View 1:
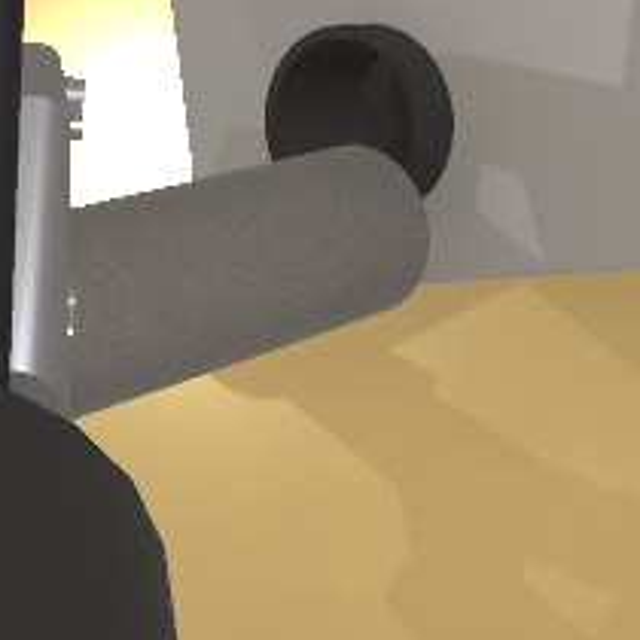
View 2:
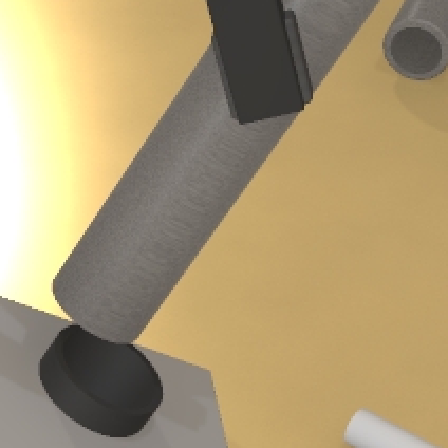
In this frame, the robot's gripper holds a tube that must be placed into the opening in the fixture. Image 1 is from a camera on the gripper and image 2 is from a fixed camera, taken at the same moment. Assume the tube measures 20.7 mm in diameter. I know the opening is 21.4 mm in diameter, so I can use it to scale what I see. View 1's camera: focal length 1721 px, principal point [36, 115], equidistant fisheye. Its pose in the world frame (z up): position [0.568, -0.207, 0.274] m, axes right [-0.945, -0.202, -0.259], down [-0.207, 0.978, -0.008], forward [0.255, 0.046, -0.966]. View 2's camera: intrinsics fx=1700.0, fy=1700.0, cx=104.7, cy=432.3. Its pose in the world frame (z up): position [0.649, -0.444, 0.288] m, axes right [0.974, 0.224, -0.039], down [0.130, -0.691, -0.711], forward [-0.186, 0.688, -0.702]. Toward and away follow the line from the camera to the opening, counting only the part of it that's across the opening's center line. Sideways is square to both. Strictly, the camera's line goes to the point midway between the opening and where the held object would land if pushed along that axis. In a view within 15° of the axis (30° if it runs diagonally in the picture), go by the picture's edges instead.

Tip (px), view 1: [359, 229]
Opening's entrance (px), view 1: [341, 124]
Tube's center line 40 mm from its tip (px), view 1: [128, 296]
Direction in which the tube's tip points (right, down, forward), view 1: [0.74, -0.13, 0.66]
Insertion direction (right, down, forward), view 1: [0.72, -0.06, 0.69]
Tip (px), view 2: [96, 307]
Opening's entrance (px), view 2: [109, 368]
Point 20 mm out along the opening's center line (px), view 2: [160, 297]
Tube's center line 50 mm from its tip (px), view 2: [232, 111]
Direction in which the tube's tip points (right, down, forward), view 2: [-0.51, 0.69, 0.51]
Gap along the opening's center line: 3.7 mm
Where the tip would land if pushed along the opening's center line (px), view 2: [87, 320]
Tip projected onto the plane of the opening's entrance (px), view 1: [376, 226]

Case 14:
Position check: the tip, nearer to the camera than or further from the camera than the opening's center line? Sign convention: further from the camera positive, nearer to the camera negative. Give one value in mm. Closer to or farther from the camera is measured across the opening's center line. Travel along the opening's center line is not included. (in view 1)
-3.1

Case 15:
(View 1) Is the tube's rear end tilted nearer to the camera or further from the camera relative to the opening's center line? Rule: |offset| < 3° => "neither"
neither

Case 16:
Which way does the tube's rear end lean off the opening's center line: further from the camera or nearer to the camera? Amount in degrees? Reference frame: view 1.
Further, 2°

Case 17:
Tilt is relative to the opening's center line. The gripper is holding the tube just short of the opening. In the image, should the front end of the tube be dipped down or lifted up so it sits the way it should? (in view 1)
down

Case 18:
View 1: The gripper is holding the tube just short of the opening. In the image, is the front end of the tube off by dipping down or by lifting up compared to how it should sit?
up

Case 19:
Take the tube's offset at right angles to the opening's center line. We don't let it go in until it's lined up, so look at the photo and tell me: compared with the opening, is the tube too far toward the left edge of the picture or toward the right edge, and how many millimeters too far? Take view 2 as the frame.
Toward the left edge, 9.2 mm
